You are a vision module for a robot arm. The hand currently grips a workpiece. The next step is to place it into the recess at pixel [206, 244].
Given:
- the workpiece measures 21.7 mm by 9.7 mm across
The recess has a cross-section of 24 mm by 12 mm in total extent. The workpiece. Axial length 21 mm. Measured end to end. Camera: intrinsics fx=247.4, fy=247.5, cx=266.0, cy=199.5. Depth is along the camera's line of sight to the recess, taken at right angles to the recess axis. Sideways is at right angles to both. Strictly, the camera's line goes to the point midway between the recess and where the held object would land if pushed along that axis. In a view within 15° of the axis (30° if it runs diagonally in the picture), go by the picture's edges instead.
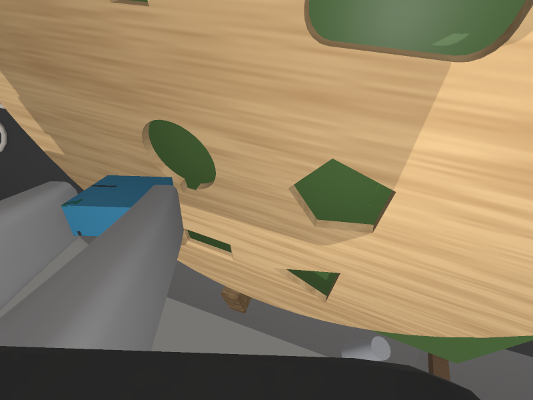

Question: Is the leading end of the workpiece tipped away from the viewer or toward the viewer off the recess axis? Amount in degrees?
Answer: away, 28°
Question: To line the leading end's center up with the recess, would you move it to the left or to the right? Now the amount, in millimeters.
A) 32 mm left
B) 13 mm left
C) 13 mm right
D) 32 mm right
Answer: D
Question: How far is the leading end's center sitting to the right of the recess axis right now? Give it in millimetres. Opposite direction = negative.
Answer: -32
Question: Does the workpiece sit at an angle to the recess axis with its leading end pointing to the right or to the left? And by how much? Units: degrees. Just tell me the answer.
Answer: left, 4°
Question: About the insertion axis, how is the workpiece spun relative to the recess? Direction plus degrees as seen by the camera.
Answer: CCW 3°
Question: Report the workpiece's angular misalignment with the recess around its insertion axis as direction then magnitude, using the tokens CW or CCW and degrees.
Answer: CCW 3
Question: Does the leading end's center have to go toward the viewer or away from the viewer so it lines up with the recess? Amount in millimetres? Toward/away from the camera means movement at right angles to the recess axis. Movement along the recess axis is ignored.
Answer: away, 22 mm
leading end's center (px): [143, 188]
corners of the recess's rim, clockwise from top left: [180, 228], [228, 245], [231, 259], [186, 242]
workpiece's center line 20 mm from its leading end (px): [109, 220]
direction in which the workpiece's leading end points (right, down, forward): [0.02, -0.47, 0.88]
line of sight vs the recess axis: 67°
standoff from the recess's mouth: 6 mm
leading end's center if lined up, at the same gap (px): [199, 255]
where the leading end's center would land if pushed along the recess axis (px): [154, 177]
